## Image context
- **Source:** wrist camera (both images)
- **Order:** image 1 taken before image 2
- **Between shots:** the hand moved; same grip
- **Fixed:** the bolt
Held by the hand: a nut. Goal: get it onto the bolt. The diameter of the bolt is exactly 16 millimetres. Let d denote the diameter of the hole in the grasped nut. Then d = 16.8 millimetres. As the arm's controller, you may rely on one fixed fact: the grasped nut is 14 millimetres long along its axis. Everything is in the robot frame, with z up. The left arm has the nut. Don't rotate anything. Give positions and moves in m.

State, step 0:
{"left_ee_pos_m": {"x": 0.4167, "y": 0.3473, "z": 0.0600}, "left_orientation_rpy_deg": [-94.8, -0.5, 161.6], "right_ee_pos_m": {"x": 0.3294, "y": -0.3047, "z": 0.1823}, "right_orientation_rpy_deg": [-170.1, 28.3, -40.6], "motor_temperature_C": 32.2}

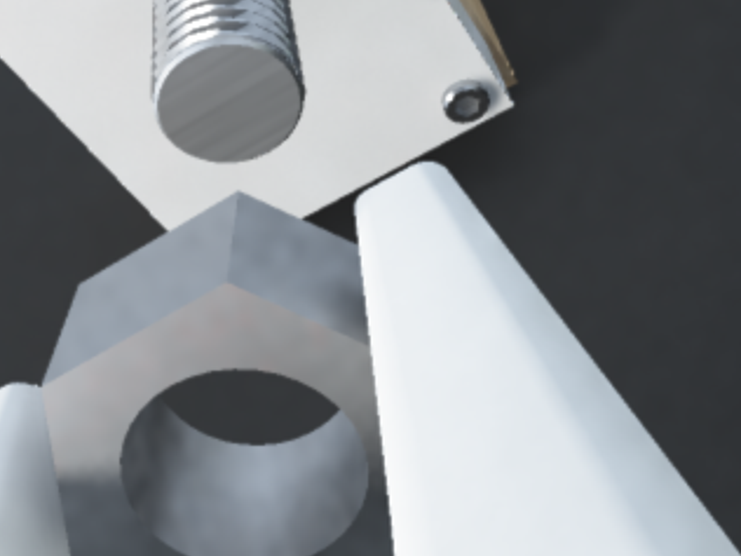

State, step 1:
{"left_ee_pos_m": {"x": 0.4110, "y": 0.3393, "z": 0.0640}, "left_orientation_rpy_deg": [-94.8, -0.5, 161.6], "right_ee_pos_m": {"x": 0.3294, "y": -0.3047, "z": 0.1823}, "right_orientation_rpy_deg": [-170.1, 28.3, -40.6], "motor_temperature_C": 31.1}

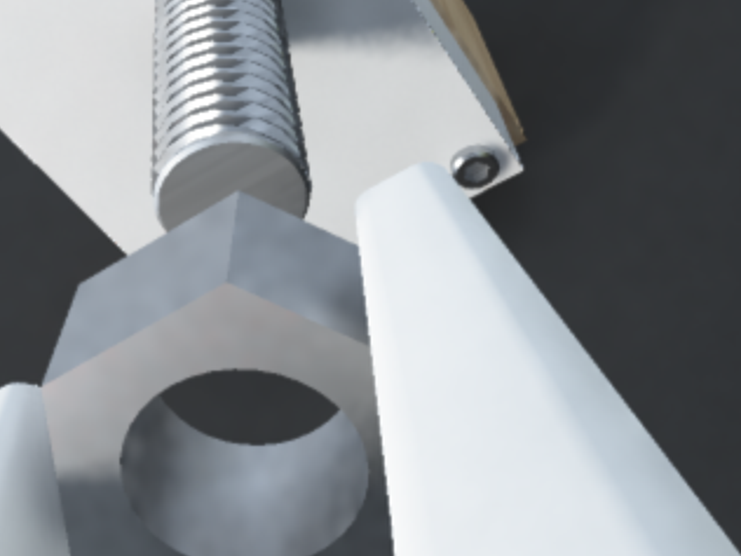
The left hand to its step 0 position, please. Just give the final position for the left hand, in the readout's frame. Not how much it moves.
{"x": 0.4167, "y": 0.3473, "z": 0.0600}

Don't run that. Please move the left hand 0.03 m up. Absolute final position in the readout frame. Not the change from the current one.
{"x": 0.4110, "y": 0.3393, "z": 0.0940}
